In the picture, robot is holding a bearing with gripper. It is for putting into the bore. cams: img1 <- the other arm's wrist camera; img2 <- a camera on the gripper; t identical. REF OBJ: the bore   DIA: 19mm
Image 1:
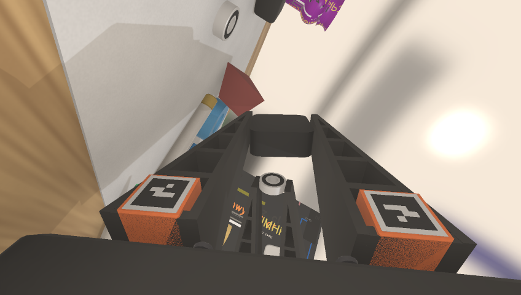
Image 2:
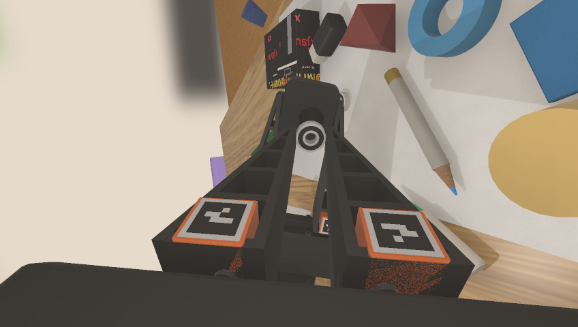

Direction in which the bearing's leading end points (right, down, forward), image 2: [0.03, -0.43, 0.90]
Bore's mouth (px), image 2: (311, 120)
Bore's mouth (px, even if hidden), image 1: (274, 147)
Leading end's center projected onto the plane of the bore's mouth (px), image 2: (311, 122)
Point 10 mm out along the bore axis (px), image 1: (274, 160)
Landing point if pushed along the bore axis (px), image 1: (274, 148)
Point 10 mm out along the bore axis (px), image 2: (310, 124)
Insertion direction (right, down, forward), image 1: [0.01, -0.92, -0.38]
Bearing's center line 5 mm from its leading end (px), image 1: (272, 185)
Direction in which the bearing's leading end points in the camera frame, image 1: [0.06, -0.89, -0.45]
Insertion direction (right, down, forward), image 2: [0.10, -0.48, 0.87]
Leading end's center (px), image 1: (272, 179)
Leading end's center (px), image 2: (310, 135)
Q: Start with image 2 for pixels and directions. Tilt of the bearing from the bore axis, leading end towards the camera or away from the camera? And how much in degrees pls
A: Away, 3°
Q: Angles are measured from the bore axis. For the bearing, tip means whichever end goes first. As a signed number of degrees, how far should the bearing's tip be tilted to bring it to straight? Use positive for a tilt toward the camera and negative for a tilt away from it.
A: +3°
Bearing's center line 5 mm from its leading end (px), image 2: (310, 137)
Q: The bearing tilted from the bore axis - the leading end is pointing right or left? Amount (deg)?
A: Left, 4°
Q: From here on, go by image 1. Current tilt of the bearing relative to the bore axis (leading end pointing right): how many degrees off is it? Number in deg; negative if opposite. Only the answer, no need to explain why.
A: 3
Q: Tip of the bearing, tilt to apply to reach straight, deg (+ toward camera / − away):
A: -4°
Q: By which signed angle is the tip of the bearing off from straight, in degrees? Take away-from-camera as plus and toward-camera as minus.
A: -4°
